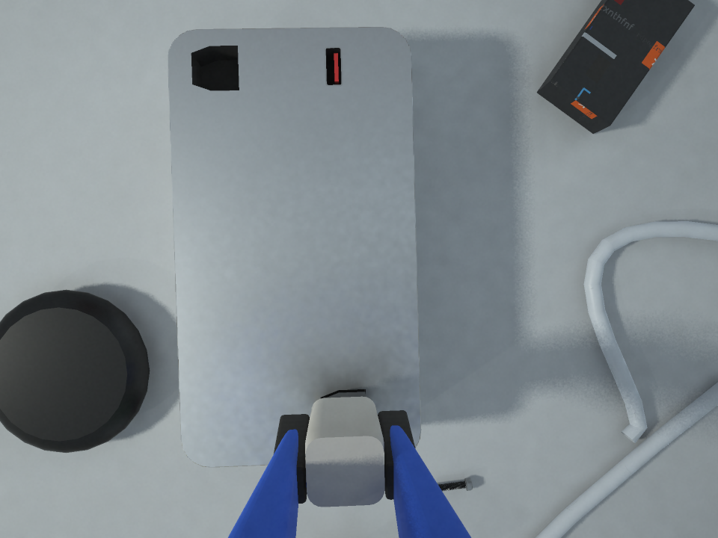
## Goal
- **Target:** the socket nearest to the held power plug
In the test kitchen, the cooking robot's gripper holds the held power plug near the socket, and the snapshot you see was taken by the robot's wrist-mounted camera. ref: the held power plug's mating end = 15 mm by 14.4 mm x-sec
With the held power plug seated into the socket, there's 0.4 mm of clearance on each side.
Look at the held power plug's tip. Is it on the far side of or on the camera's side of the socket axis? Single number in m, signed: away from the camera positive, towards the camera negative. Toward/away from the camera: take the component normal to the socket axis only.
-0.0003
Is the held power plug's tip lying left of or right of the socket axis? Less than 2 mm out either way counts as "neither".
neither
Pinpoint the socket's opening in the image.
(343, 411)
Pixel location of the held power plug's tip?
(343, 413)
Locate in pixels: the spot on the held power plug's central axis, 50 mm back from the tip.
(345, 469)
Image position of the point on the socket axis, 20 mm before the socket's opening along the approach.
(344, 429)
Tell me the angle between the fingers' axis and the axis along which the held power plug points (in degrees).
14°
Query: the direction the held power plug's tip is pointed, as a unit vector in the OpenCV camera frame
[-0.04, -0.02, 1.00]
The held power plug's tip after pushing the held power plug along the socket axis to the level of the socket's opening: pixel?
(343, 410)
